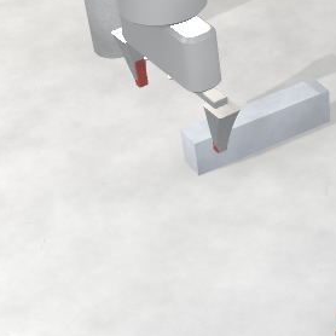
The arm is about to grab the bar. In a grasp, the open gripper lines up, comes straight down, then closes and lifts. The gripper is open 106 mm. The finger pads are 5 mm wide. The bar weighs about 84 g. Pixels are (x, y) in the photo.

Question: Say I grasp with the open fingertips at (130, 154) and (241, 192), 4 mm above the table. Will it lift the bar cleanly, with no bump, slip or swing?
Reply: No.
